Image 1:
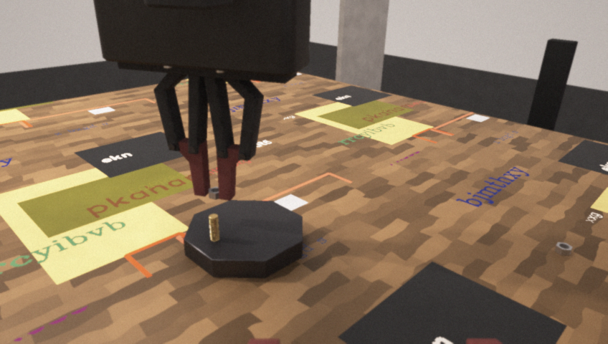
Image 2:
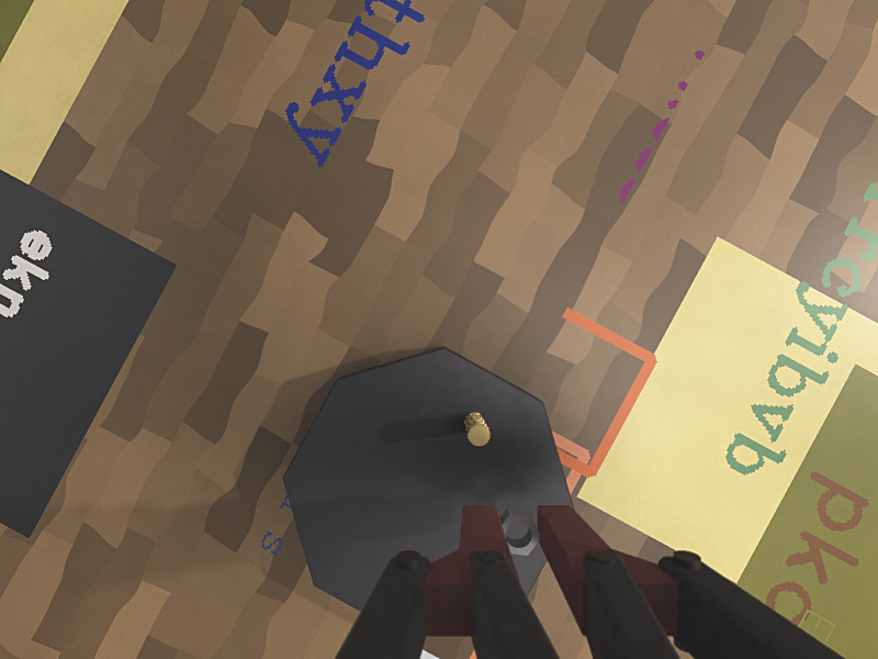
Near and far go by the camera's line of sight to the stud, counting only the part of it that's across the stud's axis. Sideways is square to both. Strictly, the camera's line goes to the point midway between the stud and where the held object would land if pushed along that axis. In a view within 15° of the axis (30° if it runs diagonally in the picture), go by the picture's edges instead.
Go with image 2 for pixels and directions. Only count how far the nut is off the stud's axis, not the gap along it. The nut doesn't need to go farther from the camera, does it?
No, it doesn't.
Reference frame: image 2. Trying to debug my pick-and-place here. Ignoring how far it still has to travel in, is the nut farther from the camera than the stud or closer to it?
Farther
